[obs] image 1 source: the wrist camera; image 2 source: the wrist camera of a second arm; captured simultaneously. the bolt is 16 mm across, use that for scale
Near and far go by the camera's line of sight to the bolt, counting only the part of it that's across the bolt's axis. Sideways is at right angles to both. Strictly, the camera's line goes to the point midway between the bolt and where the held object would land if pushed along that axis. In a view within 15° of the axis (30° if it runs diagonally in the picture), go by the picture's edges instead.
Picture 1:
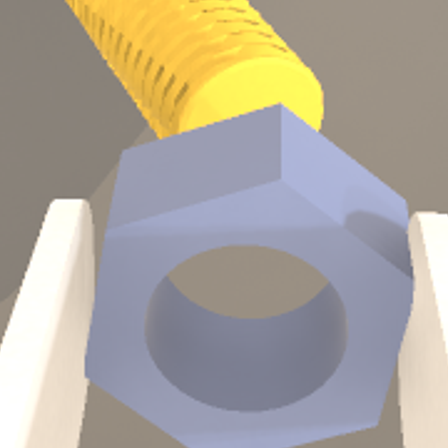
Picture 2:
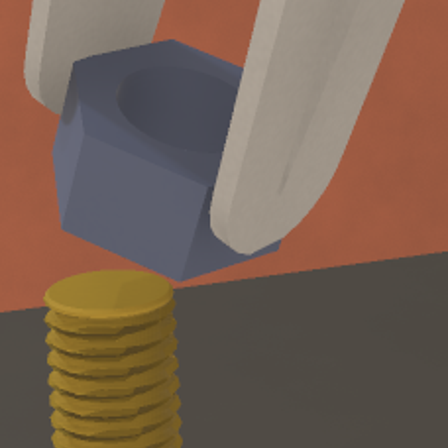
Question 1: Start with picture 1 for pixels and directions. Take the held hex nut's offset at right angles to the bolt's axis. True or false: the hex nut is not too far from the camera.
False

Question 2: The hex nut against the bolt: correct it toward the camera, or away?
toward the camera

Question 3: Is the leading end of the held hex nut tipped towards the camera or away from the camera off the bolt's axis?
Away

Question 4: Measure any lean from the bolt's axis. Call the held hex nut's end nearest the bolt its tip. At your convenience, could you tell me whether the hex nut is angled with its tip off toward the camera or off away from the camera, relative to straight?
Away

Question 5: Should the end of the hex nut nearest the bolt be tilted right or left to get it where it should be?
left

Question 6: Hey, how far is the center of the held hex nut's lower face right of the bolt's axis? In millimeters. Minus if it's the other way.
-7

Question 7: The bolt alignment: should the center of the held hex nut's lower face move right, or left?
Right
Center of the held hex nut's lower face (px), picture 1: [248, 242]
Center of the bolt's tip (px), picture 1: [253, 129]
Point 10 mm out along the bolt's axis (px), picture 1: [297, 185]
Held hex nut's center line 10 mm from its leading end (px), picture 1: [246, 305]
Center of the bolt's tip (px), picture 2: [108, 289]
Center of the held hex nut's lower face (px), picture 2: [162, 202]
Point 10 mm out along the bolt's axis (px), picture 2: [104, 208]
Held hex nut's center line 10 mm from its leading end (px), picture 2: [181, 133]
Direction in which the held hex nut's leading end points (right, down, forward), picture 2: [-0.21, 0.81, 0.54]
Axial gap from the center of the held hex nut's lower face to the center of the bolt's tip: 10 mm
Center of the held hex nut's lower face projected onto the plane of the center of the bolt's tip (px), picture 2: [166, 284]
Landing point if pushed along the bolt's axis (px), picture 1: [206, 182]

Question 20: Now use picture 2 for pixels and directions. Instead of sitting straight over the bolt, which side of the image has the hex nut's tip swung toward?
Left

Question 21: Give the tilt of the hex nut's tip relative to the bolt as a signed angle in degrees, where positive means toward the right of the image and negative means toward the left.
-14°
